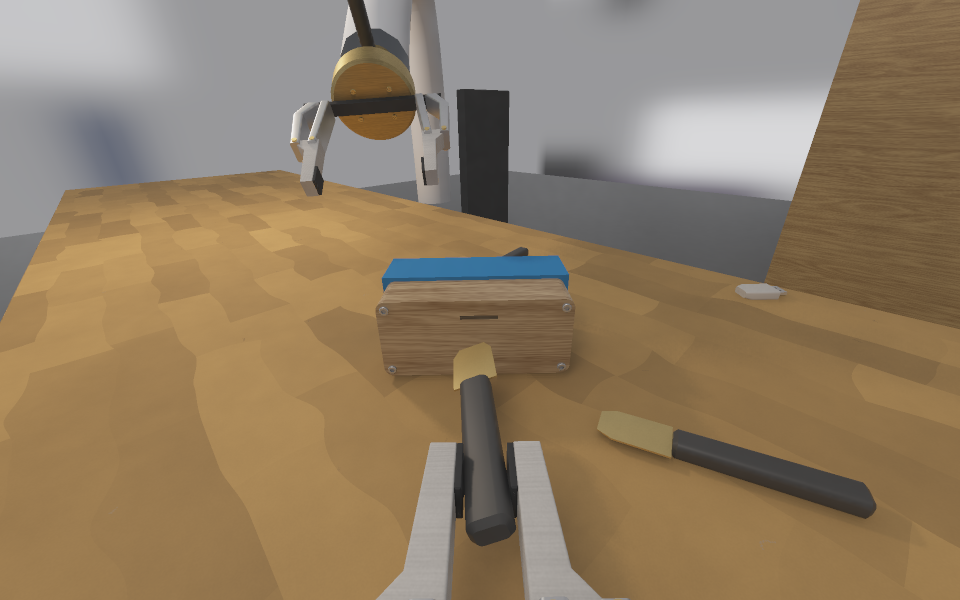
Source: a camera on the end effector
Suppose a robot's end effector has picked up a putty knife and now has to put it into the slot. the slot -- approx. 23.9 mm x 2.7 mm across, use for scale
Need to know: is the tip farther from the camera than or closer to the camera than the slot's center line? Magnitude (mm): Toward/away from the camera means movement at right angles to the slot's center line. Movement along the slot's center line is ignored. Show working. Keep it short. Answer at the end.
Tip at (471, 346), slot at (478, 317)
Gap along the axis ≈ 22.8 mm
Pushed straight in, it lands at (472, 326)
Its miss has a component of 9.5 px farther from the camera
Scale that way ≈ 1.39 px/mm
Offset = 9.5 / 1.39 = 6.8 mm
Final answer: 6.8 mm farther

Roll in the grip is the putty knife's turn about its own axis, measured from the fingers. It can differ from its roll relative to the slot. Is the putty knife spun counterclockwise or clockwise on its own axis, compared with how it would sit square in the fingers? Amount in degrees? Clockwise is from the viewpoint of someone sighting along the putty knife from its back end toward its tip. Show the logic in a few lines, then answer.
Across its tip, its midline runs from (459, 350) to (483, 342)
Square in the fingers, that would run from (458, 347) to (484, 346)
So it's rolled about 19° counterclockwise
Final answer: 19 degrees counterclockwise

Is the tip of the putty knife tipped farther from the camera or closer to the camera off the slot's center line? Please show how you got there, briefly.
If it were straight, the putty knife would be seen about 33° from end-on
It's seen about 29° from end-on
Its back end leans 33 - 29 = 4° closer to the camera, so its tip points farther from the camera
Final answer: farther

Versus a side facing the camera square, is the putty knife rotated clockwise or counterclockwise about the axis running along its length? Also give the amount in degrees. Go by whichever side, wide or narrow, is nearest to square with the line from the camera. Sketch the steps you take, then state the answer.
Across its tip, its midline runs from (459, 350) to (483, 342)
Square to the camera, that would run from (458, 348) to (484, 345)
So it's rolled about 15° counterclockwise
Final answer: 15 degrees counterclockwise

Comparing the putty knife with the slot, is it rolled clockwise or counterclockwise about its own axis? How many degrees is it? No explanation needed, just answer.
19 degrees counterclockwise

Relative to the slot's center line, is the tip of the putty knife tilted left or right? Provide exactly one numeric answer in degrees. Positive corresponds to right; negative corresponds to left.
-4
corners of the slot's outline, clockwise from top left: (459, 316), (498, 315), (498, 319), (459, 319)
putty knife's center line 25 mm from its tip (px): (474, 370)
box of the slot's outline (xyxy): [459, 315, 498, 319]
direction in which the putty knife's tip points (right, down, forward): [-0.07, -0.37, 0.92]
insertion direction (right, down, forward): [0.00, -0.44, 0.90]
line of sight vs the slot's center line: 29 degrees
